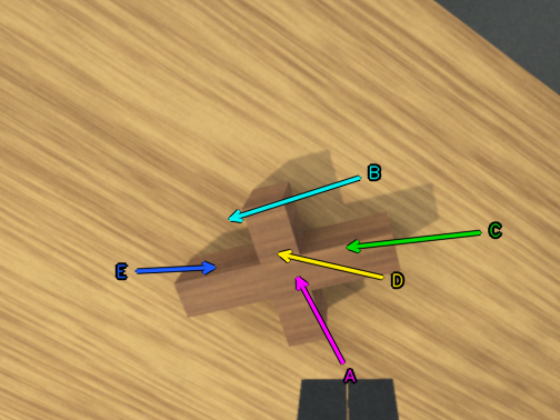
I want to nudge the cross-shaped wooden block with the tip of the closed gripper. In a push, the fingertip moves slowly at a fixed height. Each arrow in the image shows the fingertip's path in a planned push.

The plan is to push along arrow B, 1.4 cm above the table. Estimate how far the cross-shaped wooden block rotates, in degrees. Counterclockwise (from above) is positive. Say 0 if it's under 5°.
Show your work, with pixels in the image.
The push goes from (358, 178) to (231, 218).
In the image, it goes mostly left.
The center of mass is at (289, 263).
The push's line passes above the center of mass.
Pushing left, above the center of mass, turns it counterclockwise.
Answer: 42
